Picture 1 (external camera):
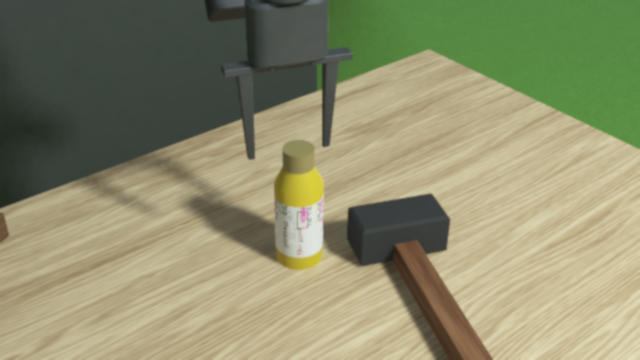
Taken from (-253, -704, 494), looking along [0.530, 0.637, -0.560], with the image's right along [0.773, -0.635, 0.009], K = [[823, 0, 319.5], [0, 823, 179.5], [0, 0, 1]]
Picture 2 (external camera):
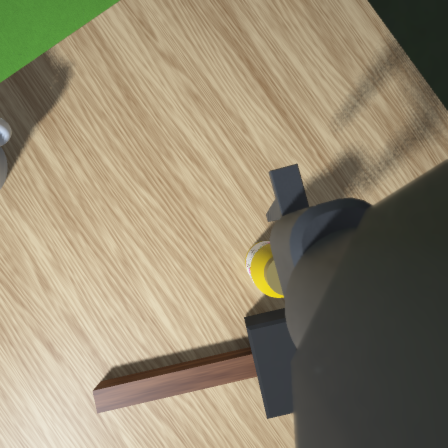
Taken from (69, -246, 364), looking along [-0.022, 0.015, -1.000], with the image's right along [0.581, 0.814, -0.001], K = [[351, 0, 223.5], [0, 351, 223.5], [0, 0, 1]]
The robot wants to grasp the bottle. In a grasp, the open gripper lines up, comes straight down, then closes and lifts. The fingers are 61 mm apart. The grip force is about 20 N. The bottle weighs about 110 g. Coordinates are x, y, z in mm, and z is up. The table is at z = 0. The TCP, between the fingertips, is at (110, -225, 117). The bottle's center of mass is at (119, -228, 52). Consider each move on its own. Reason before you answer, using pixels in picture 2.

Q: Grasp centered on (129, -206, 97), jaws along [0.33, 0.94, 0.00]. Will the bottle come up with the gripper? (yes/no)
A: Open fingertips: (274, 277) and (351, 255)
Their height above the table: 97 mm
Way in: a finger hits the bottle at (273, 285).
Answer: no

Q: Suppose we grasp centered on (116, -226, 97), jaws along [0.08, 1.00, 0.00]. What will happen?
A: Open fingertips: (247, 289) and (316, 247)
Their height above the table: 97 mm
Way in: clear.
The fingers overlap it by 22 mm from their tips.
Width at the pads: 29 mm
Once gripped, the pads press on it about 15° from head-on.
Weight: about 110 g
Center of mass: (273, 266), 2 mm horizontally from the middle of where it's gripped
The pads can hold that.
Answer: It's held firmly, and lifts cleanly.
